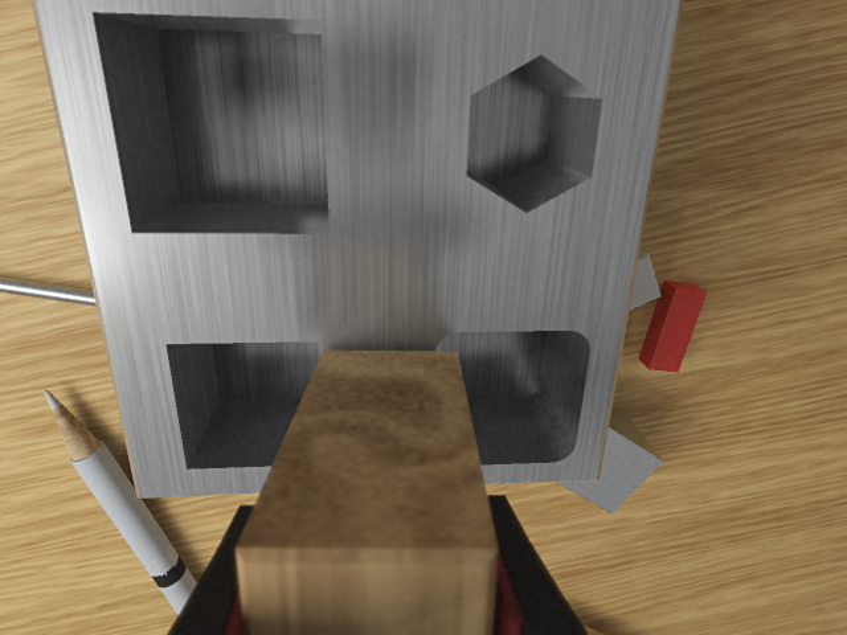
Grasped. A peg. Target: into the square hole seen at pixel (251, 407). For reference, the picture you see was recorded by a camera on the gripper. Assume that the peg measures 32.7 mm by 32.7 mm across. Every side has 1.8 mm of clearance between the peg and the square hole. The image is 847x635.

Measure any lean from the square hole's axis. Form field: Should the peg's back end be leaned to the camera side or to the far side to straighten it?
The back end should be leaned 4° to the far side.

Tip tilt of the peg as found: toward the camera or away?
As found, the tip is tilted 4° away from the camera.

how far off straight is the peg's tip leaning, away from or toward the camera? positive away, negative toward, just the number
+4°

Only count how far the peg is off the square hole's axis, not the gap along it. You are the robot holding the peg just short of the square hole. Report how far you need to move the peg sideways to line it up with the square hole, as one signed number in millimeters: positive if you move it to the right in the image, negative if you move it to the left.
-34.6 mm

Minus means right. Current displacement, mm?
-34.6 mm

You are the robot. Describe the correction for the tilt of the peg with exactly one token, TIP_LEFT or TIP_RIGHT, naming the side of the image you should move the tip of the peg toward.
TIP_LEFT

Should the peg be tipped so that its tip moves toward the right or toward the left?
Its tip should move toward the left.

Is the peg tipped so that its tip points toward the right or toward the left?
Its tip points toward the right.
